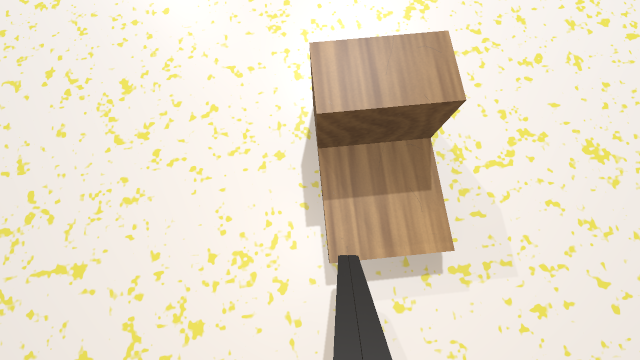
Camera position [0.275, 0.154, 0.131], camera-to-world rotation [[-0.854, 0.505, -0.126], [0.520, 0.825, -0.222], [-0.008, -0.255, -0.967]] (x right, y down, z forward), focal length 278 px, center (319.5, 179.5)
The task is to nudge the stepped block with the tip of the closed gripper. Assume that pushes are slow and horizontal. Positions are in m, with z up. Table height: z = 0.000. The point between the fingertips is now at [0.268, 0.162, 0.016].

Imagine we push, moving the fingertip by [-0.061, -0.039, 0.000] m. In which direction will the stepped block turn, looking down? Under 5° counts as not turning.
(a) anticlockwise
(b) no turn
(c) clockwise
a

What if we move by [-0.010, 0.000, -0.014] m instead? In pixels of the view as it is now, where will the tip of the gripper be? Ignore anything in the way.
[362, 248]
